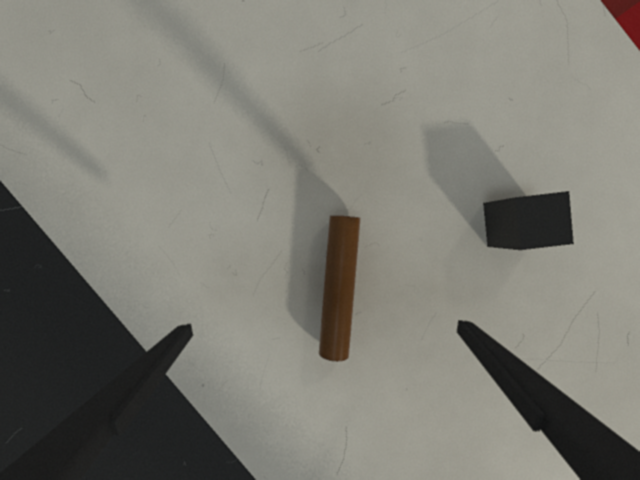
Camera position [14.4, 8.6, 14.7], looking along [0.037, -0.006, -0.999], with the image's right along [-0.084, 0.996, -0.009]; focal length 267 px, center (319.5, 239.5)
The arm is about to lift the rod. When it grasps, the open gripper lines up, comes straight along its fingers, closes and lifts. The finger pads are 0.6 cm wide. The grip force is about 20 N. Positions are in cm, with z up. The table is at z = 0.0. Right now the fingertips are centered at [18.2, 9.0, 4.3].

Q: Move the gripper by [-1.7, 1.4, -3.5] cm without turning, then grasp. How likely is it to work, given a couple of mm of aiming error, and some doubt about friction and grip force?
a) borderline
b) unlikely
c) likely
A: a
